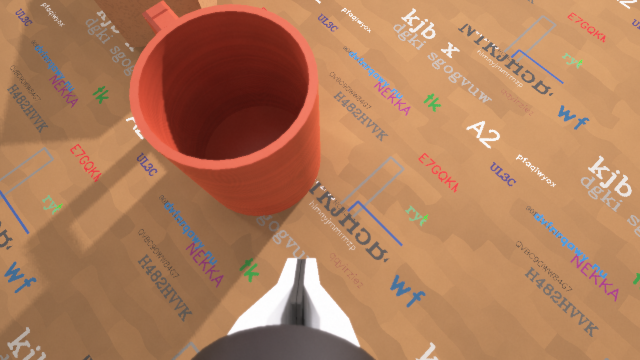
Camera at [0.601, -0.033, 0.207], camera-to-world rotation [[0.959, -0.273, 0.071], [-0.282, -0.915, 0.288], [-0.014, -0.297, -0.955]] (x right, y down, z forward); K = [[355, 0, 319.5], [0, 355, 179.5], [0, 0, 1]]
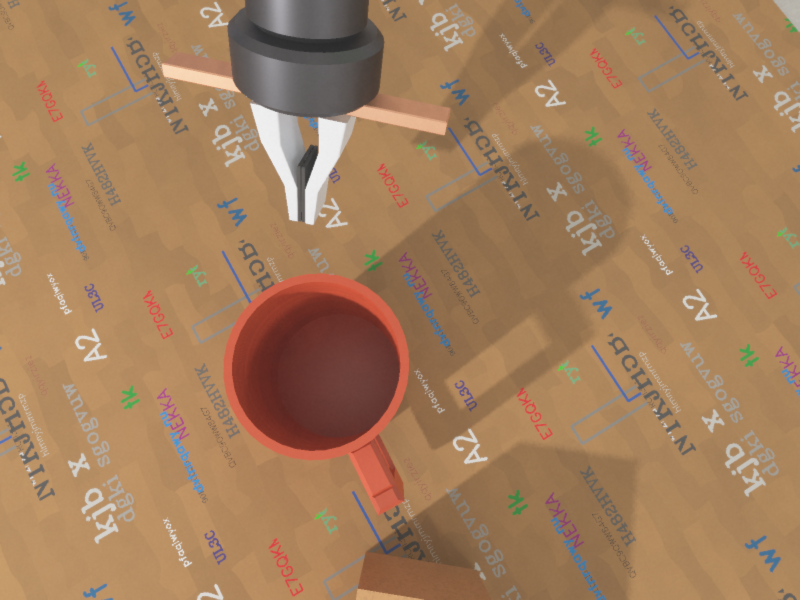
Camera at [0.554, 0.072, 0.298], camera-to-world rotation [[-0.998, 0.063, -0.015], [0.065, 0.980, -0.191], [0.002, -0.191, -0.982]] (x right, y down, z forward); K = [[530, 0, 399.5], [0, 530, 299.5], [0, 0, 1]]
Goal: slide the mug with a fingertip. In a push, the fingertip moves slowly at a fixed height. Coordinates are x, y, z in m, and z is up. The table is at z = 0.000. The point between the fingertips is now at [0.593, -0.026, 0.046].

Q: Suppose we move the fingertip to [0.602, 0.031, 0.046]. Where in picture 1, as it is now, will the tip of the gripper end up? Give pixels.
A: [289, 157]

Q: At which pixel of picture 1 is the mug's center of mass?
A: [242, 124]

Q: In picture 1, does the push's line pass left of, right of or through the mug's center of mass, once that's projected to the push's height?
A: Right of it

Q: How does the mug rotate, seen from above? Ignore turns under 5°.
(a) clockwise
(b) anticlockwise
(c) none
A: b

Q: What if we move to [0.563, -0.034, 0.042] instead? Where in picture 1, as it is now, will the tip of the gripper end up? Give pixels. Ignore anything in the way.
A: [242, 318]

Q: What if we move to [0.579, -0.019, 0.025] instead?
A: [273, 275]
